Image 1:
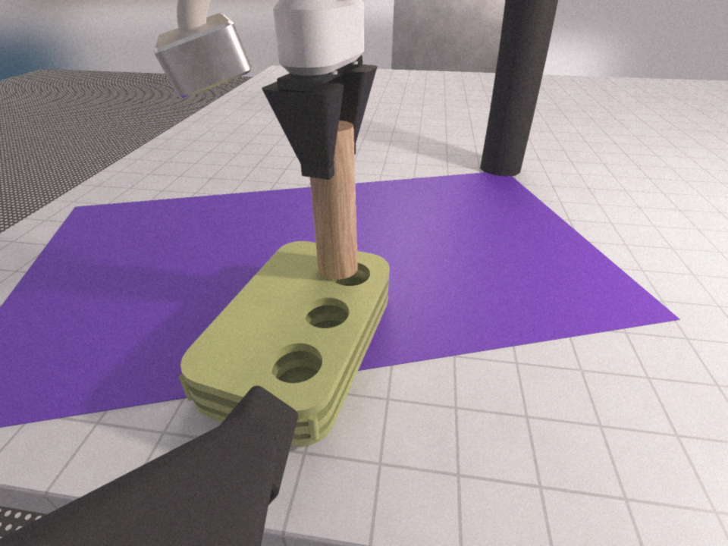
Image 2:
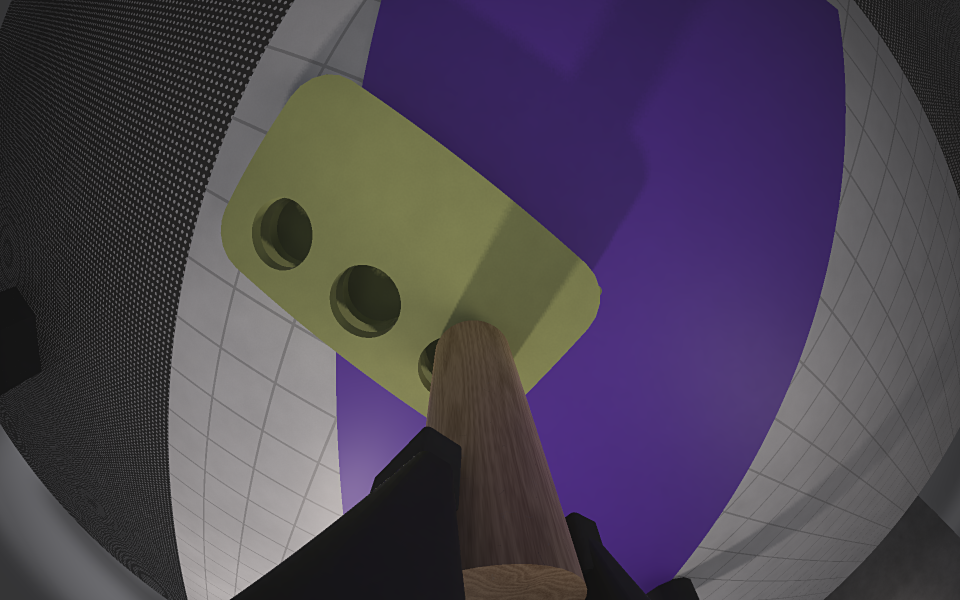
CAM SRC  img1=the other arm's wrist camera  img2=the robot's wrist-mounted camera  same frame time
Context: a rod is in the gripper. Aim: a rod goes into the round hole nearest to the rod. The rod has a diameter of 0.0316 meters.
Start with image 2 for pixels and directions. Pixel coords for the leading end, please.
[472, 355]
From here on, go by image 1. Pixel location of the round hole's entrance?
[350, 273]
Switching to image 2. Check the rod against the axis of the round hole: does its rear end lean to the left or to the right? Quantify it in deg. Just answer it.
4 deg right
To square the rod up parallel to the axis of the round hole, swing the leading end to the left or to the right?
Right
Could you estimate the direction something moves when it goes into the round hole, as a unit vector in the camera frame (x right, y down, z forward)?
[0.02, -0.27, 0.96]
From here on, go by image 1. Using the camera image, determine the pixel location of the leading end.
[337, 268]
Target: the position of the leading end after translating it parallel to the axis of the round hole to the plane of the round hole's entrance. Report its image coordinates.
[338, 269]
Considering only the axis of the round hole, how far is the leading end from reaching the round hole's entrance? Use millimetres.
1 mm
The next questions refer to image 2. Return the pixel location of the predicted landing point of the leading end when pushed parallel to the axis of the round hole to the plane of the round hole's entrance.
[472, 354]
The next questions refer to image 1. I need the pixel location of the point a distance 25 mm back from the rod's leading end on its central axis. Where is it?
[336, 240]
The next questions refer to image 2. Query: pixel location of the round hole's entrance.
[454, 370]
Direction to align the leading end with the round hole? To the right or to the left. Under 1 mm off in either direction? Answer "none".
Left
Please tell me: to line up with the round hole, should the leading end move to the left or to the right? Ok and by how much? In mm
7 mm left
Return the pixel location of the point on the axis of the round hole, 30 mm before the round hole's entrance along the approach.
[447, 407]
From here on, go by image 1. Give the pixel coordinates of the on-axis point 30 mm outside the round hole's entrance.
[349, 241]
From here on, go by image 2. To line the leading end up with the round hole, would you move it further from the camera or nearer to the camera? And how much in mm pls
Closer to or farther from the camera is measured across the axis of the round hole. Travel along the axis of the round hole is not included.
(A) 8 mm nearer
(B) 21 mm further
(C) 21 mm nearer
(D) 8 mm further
D
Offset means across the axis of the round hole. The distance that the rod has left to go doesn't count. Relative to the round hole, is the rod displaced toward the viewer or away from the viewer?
Toward the viewer
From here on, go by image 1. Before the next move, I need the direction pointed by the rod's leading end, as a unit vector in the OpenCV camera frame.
[0.02, 0.84, 0.55]
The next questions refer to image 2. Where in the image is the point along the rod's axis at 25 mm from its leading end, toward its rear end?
[475, 384]
